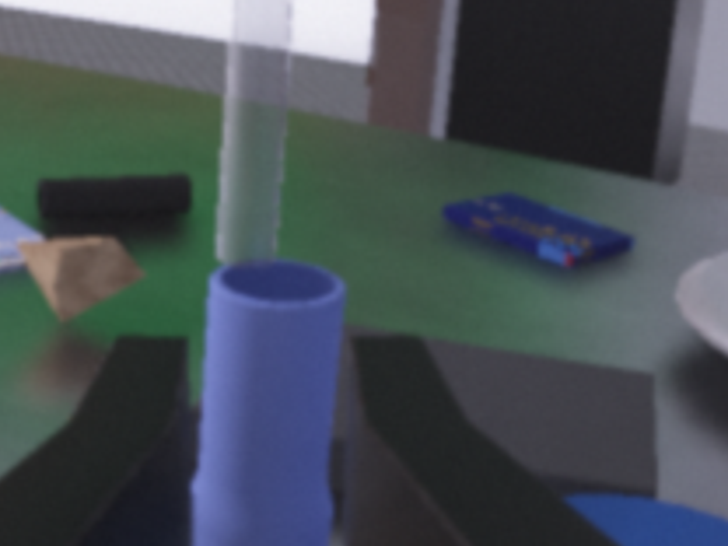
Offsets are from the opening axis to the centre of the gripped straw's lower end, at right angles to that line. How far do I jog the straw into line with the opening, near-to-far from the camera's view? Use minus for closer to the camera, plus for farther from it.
-7.1 mm
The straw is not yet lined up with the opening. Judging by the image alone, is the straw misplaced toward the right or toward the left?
Toward the left
